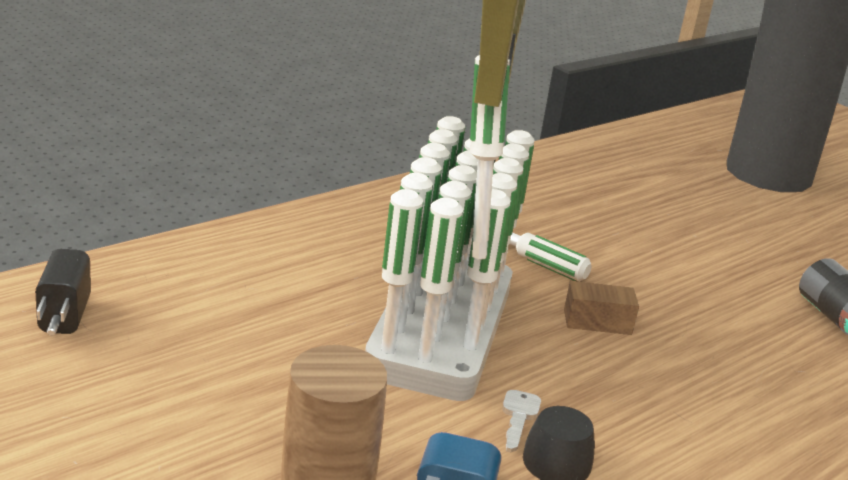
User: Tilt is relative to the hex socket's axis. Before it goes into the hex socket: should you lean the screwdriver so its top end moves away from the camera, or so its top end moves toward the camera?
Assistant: toward
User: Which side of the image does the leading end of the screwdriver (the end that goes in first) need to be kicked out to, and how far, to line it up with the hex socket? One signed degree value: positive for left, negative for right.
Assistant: 5°
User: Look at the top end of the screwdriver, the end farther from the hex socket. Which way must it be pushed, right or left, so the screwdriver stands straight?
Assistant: Right
